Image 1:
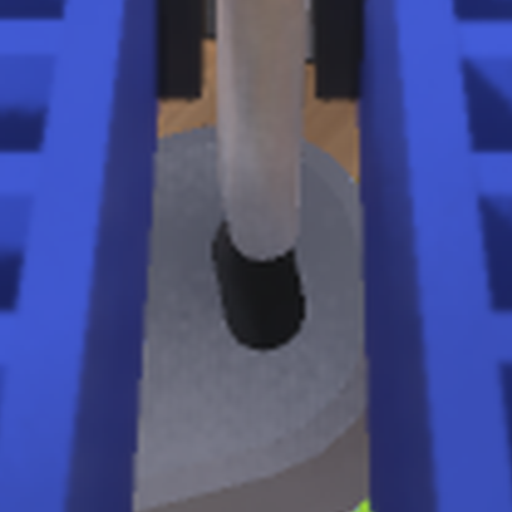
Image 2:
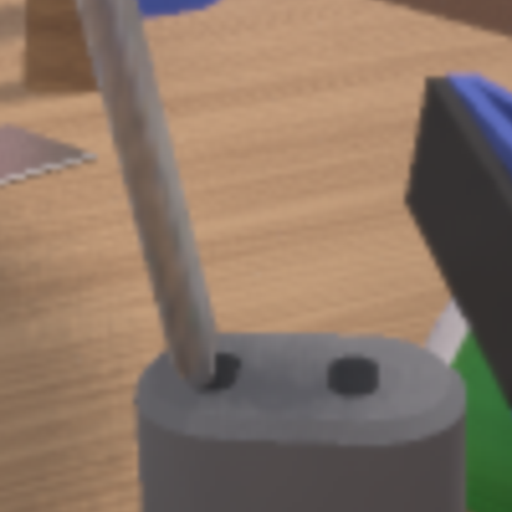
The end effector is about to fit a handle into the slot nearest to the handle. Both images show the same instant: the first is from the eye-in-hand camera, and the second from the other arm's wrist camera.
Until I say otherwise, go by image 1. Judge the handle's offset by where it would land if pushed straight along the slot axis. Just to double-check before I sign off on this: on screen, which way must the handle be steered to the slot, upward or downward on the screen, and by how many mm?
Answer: Downward, 4 mm

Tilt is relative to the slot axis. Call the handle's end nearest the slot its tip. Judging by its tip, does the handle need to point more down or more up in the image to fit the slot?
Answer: up

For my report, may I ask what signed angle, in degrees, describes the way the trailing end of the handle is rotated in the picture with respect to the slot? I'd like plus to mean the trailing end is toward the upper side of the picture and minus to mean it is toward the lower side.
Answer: +10°

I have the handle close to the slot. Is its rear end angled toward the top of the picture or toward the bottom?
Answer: Top

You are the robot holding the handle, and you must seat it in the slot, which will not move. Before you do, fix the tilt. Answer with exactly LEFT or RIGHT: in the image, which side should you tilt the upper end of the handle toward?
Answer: LEFT

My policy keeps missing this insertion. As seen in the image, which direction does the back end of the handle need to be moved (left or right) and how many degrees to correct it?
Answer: Left, 6 degrees
